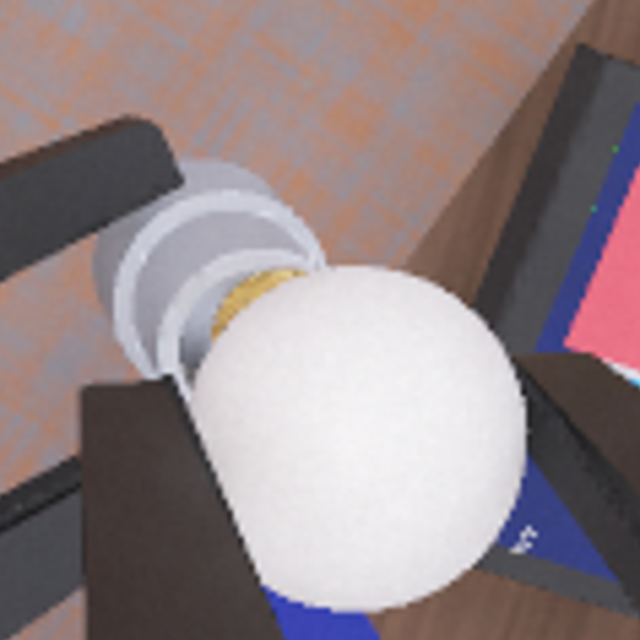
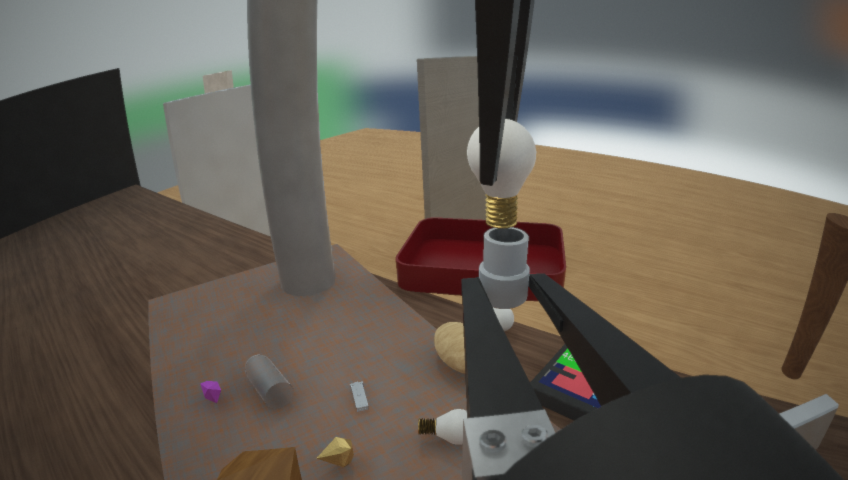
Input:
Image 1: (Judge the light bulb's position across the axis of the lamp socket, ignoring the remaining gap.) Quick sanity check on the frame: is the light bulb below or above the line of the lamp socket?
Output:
Above

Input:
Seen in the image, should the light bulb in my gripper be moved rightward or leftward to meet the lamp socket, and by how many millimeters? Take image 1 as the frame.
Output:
Leftward, 0.8 mm
